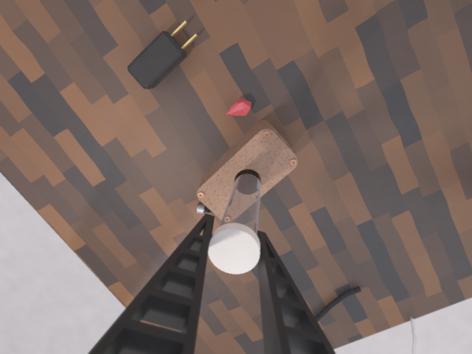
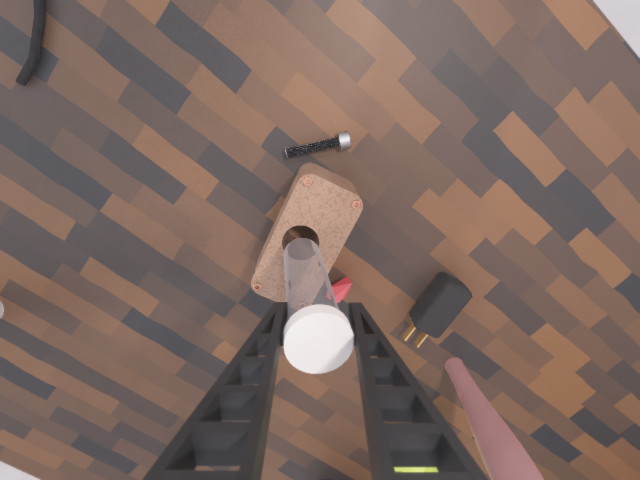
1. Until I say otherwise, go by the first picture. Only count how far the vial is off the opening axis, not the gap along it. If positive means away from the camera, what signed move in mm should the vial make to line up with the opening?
+2.2 mm
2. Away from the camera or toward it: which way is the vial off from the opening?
toward
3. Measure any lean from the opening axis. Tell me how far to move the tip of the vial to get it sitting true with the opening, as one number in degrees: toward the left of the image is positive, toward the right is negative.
5°
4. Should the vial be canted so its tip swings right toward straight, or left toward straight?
Left
